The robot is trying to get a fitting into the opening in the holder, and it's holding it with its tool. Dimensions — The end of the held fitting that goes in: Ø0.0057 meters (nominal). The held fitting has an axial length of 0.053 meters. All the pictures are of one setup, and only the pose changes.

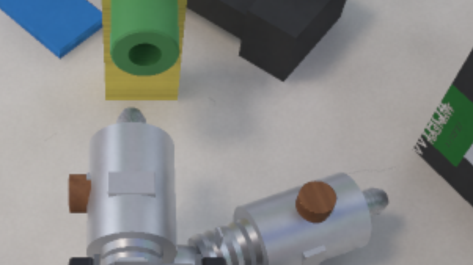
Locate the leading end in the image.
[131, 113]
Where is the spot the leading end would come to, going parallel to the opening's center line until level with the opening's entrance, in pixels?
[131, 73]
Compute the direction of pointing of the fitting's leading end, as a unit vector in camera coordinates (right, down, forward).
[0.00, -0.91, 0.41]

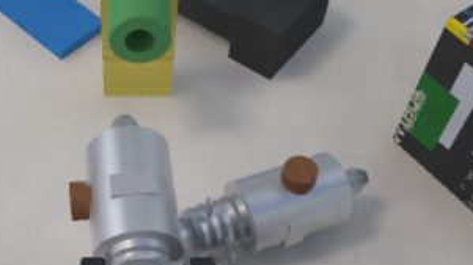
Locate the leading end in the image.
[123, 120]
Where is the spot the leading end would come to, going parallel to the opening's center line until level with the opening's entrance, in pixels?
[123, 41]
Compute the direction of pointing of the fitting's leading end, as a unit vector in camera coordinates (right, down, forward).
[-0.09, -0.89, 0.46]
